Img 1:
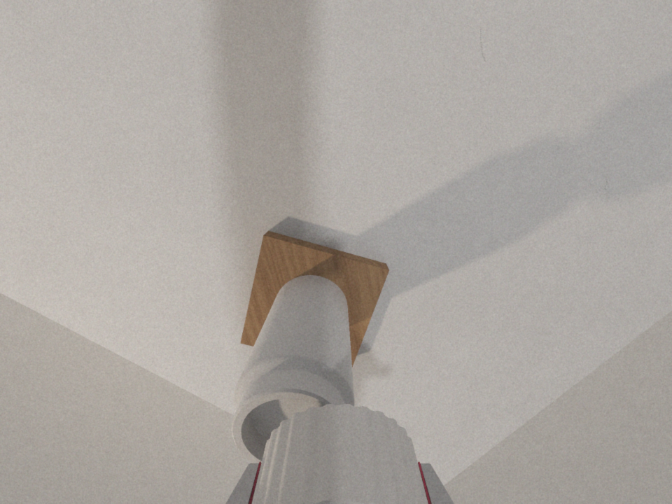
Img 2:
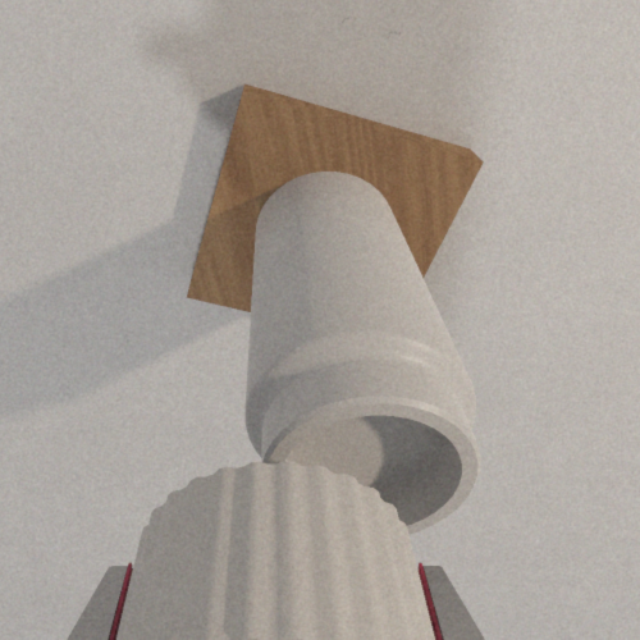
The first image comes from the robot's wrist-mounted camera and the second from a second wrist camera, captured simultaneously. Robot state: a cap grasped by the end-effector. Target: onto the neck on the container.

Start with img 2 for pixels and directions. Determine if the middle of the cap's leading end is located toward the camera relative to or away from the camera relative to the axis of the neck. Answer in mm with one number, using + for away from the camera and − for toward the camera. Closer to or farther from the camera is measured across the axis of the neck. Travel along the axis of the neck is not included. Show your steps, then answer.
Img 2: leading end at (275, 557), neck at (370, 478)
Img 1: leading end at (339, 457), neck at (288, 435)
Let g be the gap along the axis, d the offset away from img 2's camera, and s the offset to the right in img 2
s ≈ -21.5 mm
In img 2 it looks 11.0 mm out along the axis: 0.84 g + 0.54 d + 0.05 s = 11.0
In img 1 it looks 4.3 mm out along the axis: 0.81 g - 0.57 d + 0.17 s = 4.3
Solving: g = 12.2 mm, d = 3.4 mm
So: 3.4
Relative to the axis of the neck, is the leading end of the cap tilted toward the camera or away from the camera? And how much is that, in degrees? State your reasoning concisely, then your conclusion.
Leading end at (275, 557)
10 mm back along its center line: (275, 619)
If it were straight, that would be at (275, 620)
The difference has a component of 1.7 px toward the camera
At about 2.95 px/mm, that's 1.7 / 2.95 = 0.6 mm
Its tail end leans asin(0.6 / 10) = 3° that way, so its leading end points away from the camera
So: Away, 3°
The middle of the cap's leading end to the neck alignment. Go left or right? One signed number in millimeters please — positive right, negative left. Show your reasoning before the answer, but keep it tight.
Leading end at (275, 557), neck at (370, 478)
Gap along the axis ≈ 12.2 mm
Pushed straight on, it lands at (274, 495)
Its miss has a component of 97.3 px left
Scale that way ≈ 4.53 px/mm
Offset = 97.3 / 4.53 = 21.5 mm
So: 21.5
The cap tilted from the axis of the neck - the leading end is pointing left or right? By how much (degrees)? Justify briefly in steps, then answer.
Leading end at (275, 557)
10 mm back along its center line: (275, 619)
If it were straight, that would be at (275, 620)
The difference has a component of 0.4 px right
At about 5.5 px/mm, that's 0.4 / 5.5 = 0.1 mm
Its tail end leans asin(0.1 / 10) = 1° that way, so its leading end points left
So: Left, 1°
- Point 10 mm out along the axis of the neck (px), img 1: (284, 461)
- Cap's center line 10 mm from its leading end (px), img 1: (339, 490)
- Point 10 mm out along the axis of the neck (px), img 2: (380, 528)
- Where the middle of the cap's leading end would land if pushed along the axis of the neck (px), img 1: (339, 425)
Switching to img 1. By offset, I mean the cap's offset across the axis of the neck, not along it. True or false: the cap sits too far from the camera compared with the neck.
False
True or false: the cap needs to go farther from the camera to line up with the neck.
True
